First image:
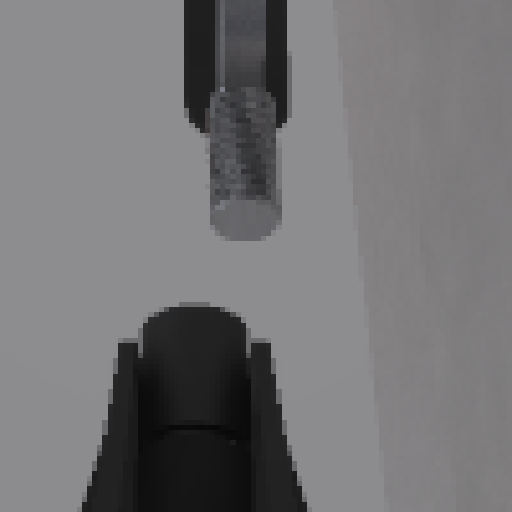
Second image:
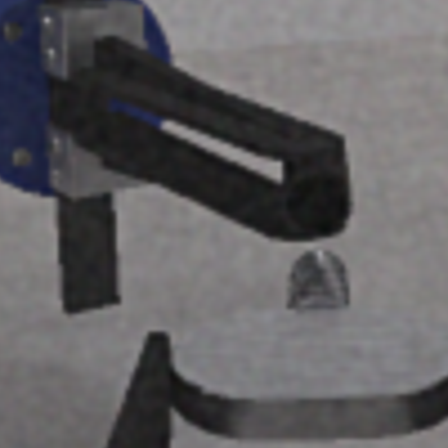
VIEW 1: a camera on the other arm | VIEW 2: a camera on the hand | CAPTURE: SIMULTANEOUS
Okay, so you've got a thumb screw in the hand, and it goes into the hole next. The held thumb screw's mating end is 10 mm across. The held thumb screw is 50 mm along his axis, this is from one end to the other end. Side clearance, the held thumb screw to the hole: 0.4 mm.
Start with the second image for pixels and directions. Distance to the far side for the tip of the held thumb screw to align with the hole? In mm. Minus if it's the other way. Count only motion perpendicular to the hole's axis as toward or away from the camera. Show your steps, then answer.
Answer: The second image: tip at (318, 276), hole at (316, 203)
The first image: tip at (245, 221), hole at (194, 335)
Let g be the gap along the axis, d the offset away from the second image's camera, and s the offset to the right in the second image
s ≈ 0.3 mm
In the second image it looks 12.1 mm out along the axis: 0.3 g + 0.95 d = 12.1
In the first image it looks 15.2 mm out along the axis: 0.83 g - 0.55 s = 15.2
Solving: g = 18.5 mm, d = 6.9 mm
Final answer: -6.9
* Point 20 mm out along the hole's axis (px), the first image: (194, 210)
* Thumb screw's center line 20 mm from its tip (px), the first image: (242, 113)
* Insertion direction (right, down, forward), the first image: [0.00, 0.73, -0.69]
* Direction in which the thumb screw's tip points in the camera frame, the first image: [0.00, 0.73, -0.69]
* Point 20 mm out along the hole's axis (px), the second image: (316, 240)
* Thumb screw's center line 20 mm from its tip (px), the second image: (319, 324)
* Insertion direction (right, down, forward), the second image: [-0.04, -0.21, 0.98]
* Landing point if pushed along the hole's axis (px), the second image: (317, 239)
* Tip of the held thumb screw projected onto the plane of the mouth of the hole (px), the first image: (249, 336)
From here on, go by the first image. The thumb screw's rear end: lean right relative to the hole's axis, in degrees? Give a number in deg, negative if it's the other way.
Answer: 0
